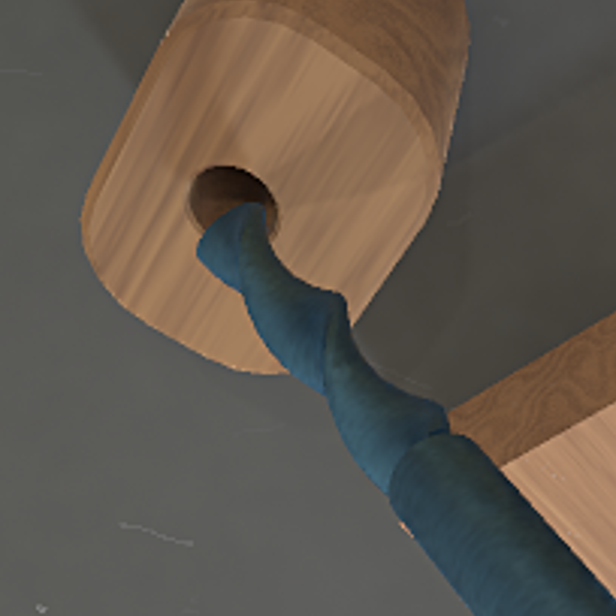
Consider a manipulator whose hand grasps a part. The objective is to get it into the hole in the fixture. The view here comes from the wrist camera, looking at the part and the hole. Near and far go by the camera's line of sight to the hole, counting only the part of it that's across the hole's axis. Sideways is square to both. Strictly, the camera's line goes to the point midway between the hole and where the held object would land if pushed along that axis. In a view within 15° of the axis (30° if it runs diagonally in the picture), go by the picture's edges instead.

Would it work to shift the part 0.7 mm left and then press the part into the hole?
Not yet. Tilt the part's tail end 25° left and 20° away from the camera, pivoting on its leading end. Then make that move, and slide it straight in.
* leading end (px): (230, 231)
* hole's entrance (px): (232, 209)
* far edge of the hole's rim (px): (218, 243)
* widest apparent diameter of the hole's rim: 95 px
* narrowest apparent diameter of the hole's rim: 74 px
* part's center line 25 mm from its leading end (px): (313, 330)
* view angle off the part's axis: 28°
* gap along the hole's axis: 3.5 mm
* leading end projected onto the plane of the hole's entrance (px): (237, 215)
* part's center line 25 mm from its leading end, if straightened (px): (178, 362)
